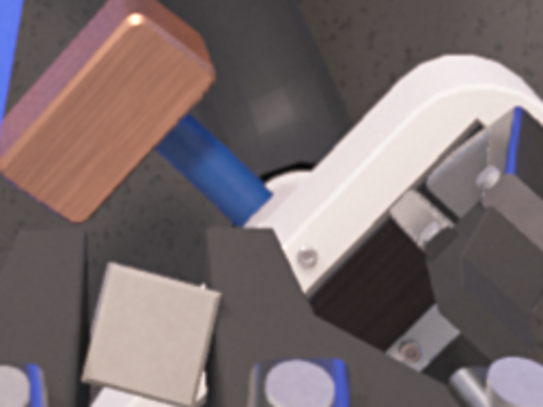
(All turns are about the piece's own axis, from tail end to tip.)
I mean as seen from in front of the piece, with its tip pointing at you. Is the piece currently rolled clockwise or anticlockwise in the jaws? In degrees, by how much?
15.3 deg anticlockwise
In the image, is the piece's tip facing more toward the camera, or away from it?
Away
